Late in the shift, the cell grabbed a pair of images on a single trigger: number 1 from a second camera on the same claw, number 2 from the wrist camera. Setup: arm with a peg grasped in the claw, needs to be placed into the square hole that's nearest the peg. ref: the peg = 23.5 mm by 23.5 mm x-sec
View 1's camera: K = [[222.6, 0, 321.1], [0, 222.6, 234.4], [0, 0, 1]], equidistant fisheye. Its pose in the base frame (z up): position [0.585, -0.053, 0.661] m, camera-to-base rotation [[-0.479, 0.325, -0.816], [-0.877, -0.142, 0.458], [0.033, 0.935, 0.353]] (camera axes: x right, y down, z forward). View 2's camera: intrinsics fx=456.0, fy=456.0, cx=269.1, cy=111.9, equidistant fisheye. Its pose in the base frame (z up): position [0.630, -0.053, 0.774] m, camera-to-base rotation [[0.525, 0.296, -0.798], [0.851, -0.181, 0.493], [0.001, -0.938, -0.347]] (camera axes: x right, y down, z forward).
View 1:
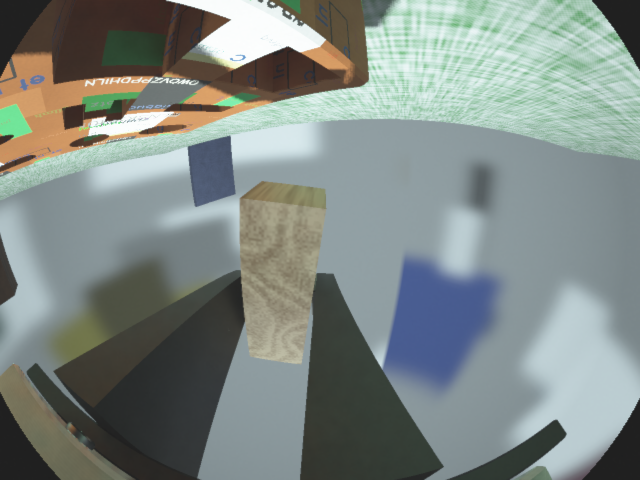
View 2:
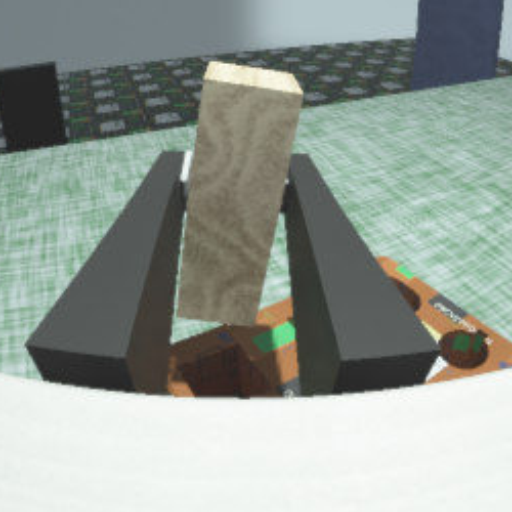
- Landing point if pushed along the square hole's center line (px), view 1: (283, 82)
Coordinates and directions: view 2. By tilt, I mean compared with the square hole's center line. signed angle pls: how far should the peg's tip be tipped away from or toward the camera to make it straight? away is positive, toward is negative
+3.1°
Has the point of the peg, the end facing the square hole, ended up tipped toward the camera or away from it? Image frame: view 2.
Toward the camera
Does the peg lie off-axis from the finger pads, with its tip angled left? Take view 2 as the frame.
Yes
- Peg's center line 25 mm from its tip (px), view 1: (282, 260)
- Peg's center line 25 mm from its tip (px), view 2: (226, 233)
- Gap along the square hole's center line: 35 mm
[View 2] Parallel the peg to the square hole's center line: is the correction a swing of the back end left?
Yes
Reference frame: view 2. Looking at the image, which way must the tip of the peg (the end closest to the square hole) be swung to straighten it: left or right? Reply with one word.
right
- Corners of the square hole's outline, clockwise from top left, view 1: (213, 81), (288, 46), (340, 77), (273, 92)
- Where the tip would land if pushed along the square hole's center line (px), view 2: (223, 364)
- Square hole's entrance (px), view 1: (278, 75)
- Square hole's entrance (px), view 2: (224, 378)
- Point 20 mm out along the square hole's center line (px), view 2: (220, 343)
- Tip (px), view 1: (288, 192)
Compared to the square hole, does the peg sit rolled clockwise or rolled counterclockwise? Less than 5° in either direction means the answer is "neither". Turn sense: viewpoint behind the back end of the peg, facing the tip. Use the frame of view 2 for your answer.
Clockwise
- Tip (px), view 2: (216, 298)
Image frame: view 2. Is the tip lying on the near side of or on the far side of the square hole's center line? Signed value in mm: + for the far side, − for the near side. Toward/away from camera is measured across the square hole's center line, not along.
6
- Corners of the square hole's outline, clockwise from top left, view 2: (176, 366), (238, 343), (273, 388), (207, 417)
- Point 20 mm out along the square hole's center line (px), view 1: (280, 143)
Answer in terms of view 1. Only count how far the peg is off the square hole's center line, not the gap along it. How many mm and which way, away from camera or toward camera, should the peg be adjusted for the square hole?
6 mm toward the camera.
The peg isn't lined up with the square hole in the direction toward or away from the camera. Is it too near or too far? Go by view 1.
Too far
